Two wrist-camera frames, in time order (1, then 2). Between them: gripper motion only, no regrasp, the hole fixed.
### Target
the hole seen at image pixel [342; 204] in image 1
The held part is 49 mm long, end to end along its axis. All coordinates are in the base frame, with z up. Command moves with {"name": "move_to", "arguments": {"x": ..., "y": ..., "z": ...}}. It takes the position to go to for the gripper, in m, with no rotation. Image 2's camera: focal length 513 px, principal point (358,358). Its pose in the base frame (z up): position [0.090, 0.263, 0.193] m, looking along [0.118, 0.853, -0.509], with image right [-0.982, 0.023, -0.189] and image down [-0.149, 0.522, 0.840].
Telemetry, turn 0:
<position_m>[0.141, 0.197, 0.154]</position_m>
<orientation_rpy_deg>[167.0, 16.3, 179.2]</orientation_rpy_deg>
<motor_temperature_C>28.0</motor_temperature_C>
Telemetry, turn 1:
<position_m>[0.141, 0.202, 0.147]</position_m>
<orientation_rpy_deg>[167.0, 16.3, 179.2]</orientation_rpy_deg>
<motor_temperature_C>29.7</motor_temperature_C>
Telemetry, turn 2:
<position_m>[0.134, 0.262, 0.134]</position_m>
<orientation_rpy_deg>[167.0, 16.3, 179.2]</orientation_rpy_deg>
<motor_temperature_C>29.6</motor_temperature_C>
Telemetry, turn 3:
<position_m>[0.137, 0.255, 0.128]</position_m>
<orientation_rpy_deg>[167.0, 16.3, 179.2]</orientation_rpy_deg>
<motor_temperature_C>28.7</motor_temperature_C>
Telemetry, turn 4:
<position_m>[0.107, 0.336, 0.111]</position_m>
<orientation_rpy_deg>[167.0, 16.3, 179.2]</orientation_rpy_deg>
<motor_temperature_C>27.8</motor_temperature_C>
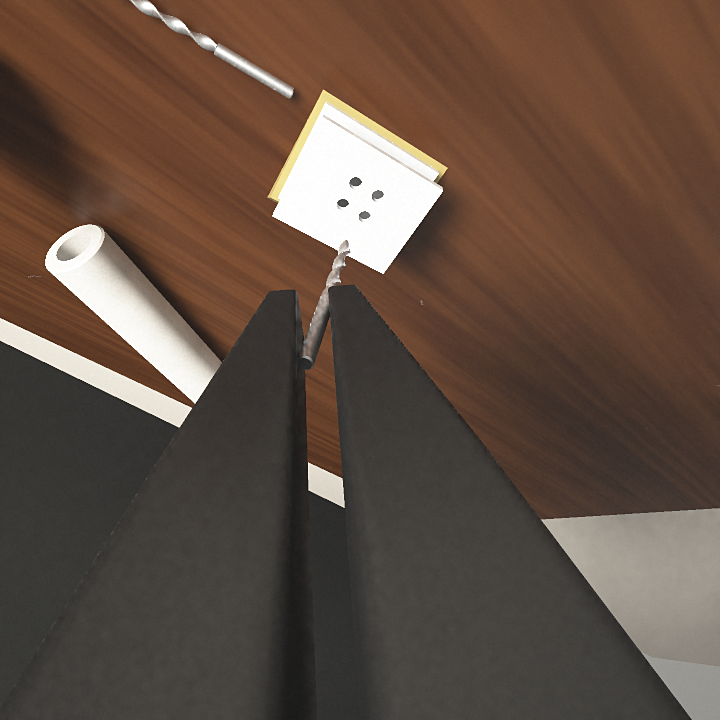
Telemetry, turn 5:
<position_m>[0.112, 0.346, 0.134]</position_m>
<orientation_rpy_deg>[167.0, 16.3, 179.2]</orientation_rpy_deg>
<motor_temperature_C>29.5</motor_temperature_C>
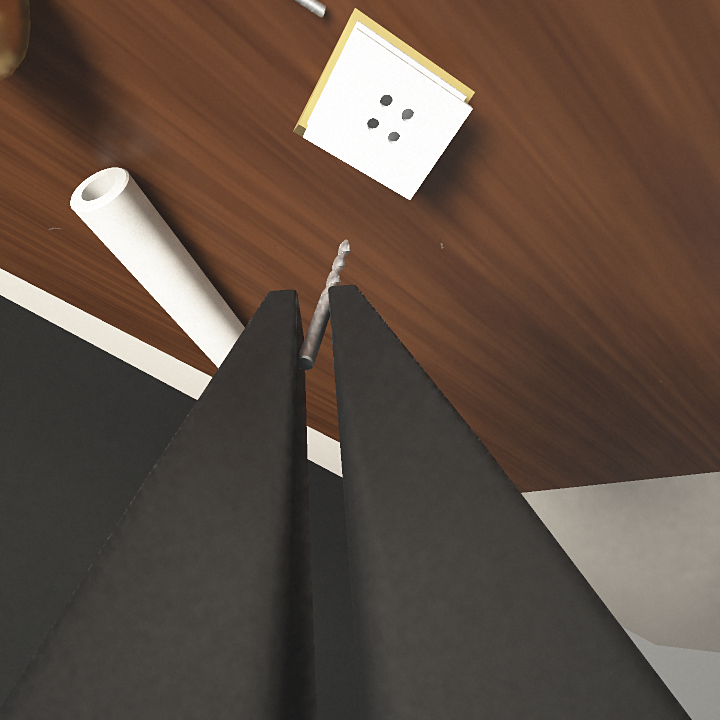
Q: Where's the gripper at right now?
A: [0.112, 0.346, 0.134]
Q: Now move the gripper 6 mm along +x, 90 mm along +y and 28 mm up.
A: {"name": "move_to", "arguments": {"x": 0.118, "y": 0.436, "z": 0.162}}
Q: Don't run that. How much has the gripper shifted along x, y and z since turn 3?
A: [-0.025, 0.091, 0.006]
